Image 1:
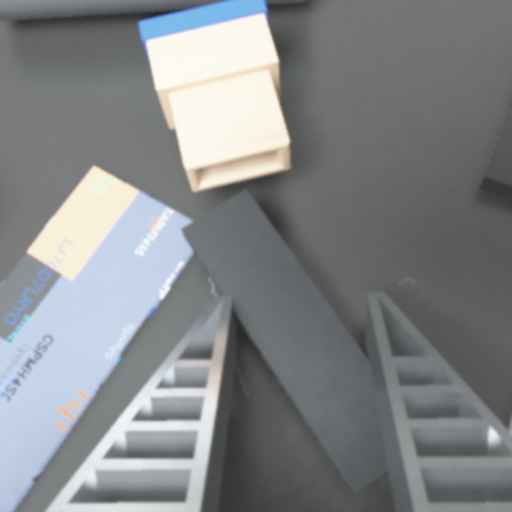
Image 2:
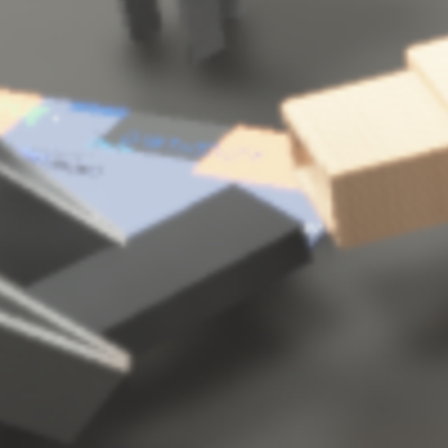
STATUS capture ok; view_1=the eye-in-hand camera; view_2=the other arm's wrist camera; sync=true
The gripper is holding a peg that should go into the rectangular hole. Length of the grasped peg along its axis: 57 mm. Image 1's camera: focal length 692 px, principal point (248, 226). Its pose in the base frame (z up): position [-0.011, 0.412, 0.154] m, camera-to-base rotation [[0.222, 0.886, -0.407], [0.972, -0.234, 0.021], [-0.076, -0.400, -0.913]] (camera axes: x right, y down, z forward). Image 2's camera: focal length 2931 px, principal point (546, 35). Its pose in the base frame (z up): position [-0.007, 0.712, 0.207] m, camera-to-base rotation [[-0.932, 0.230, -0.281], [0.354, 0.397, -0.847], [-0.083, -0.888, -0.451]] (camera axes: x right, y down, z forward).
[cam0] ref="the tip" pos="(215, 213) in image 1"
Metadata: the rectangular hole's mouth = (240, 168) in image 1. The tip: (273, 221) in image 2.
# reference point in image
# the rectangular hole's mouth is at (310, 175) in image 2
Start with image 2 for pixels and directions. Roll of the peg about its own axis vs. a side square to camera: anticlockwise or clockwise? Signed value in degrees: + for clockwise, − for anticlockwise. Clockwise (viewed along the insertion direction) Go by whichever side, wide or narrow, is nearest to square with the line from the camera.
34
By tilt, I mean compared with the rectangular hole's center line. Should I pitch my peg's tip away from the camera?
No.
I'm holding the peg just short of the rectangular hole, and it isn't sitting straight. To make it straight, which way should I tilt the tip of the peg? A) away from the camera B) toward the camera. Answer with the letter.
B
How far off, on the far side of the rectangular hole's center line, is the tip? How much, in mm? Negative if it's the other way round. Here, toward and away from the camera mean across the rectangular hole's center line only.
10
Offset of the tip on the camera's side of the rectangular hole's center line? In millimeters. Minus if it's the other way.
-10
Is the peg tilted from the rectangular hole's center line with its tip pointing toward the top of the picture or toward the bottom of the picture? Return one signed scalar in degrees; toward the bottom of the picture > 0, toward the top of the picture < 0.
-12
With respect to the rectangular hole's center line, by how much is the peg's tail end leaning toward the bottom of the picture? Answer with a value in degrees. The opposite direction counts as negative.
12
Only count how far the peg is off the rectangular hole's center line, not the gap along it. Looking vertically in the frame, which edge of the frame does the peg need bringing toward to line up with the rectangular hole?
The top edge
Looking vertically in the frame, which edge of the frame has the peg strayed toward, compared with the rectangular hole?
The bottom edge
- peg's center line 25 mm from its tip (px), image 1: (285, 316)
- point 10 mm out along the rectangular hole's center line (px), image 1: (251, 215)
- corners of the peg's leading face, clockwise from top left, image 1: (180, 228), (246, 188), (247, 199), (184, 238)
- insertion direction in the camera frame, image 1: [-0.22, -0.89, 0.41]
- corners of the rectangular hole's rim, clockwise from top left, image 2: (289, 127), (326, 183), (332, 225), (295, 168)
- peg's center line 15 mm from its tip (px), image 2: (171, 275)
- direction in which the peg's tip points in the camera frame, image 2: [0.75, -0.39, 0.53]
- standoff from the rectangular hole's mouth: 4 mm
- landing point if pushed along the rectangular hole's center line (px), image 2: (303, 213)
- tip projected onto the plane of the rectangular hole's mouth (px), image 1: (211, 197)
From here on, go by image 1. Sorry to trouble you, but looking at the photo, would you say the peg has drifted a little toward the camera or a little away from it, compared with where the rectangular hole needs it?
away
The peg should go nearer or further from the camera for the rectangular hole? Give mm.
Nearer, 9 mm.
